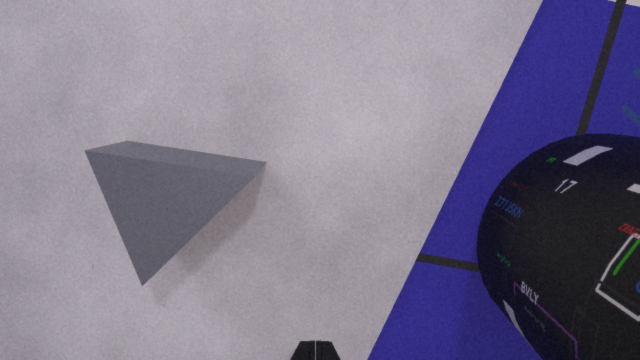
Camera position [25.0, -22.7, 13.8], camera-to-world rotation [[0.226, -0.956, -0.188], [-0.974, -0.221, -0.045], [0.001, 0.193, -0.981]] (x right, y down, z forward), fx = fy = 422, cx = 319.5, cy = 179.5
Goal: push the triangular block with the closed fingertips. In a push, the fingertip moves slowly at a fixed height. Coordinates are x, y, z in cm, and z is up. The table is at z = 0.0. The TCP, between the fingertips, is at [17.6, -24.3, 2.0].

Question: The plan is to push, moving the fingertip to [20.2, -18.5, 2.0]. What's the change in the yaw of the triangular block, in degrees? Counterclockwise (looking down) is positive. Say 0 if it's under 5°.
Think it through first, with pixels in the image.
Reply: The push goes from [315, 346] to [140, 227].
In the image, it goes mostly left.
The center of mass is at [176, 195]. Projected to the push's height, it's at [168, 200].
The push's line passes below the center of mass.
Pushing left, below the center of mass, turns it clockwise.
Answer: -40

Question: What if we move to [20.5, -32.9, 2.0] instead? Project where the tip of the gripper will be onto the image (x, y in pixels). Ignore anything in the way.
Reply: [609, 320]

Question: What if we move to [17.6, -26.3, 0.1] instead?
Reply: [370, 326]
